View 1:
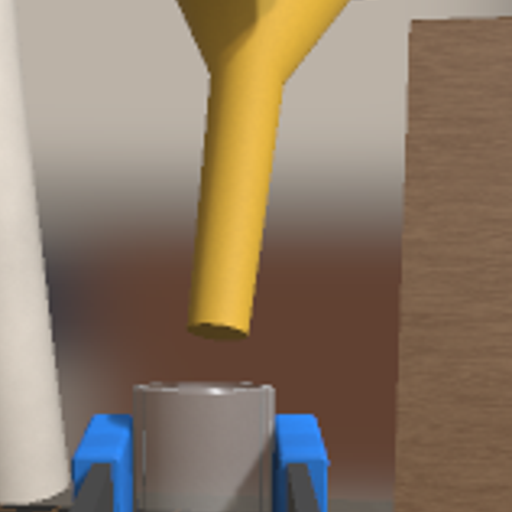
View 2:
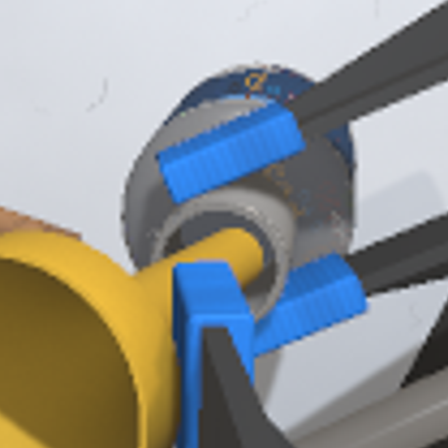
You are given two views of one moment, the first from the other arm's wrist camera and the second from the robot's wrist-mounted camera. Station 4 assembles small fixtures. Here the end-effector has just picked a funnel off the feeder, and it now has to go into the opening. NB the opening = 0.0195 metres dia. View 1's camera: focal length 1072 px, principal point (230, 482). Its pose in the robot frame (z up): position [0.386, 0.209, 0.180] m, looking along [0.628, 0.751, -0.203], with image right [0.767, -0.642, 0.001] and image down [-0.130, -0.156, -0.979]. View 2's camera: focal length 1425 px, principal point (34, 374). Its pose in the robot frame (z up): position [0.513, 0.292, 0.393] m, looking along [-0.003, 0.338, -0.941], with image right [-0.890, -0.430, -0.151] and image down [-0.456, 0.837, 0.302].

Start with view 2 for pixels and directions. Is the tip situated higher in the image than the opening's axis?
Yes
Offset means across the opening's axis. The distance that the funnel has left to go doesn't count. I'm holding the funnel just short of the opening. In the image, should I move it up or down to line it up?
down
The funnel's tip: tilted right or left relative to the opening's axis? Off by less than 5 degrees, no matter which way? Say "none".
Right
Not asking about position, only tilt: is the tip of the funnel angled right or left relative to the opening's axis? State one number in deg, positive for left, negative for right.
-16.5
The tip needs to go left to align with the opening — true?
Yes
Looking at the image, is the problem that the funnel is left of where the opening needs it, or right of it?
It's right of it.
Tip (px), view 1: (217, 332)
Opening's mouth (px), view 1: (203, 386)
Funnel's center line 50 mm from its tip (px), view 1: (252, 30)
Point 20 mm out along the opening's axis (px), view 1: (203, 258)
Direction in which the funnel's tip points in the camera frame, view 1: [-0.11, 0.99, -0.13]
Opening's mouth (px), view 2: (218, 267)
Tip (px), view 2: (234, 257)
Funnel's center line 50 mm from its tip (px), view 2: (95, 345)
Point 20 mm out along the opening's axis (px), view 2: (206, 300)
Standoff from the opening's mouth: 8.5 mm
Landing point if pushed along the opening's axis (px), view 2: (238, 245)
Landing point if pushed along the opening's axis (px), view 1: (217, 387)
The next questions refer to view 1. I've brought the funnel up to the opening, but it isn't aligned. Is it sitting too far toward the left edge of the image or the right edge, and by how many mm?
The right edge, 2.2 mm
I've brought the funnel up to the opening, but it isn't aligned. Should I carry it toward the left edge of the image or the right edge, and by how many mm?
The left edge, 2.2 mm
